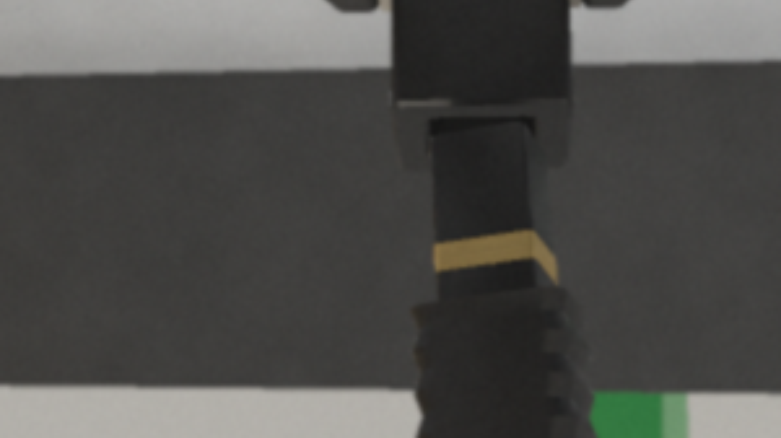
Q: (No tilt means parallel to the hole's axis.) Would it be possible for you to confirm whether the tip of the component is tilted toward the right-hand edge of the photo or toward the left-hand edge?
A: It is tilted toward the left-hand edge.
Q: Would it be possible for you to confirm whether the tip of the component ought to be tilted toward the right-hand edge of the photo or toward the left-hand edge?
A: It ought to be tilted toward the right-hand edge.
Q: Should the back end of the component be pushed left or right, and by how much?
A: Left, 3°
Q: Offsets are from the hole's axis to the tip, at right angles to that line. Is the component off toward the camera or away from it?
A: toward
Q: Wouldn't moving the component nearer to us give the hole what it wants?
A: No
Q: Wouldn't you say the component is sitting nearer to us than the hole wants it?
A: Yes
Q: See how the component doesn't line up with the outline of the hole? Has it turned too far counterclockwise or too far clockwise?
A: counterclockwise
